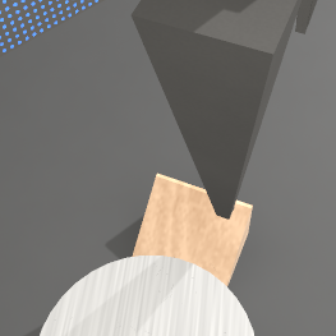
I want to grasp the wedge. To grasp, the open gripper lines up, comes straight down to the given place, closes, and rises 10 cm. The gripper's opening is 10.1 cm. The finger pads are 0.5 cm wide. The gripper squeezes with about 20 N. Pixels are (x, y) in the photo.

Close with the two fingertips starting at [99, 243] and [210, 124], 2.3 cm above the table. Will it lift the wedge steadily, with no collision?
No
